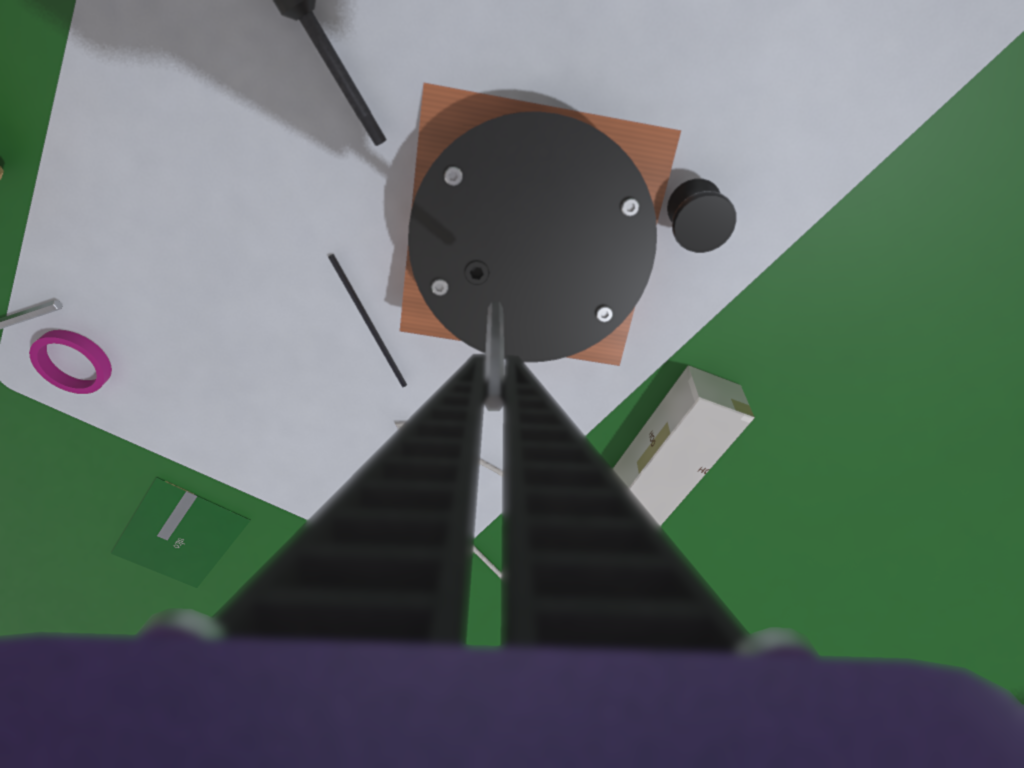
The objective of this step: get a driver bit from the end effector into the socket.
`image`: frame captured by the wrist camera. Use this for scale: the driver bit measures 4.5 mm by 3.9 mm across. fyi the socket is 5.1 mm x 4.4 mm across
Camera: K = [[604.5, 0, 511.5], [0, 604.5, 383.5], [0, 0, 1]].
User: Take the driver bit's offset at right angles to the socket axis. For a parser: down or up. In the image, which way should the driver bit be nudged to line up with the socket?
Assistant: up
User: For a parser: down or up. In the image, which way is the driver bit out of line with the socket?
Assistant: down
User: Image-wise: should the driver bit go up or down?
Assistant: Up
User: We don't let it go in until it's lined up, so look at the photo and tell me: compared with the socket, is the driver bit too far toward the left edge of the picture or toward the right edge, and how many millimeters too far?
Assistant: Toward the right edge, 7.5 mm
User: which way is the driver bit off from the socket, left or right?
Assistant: right
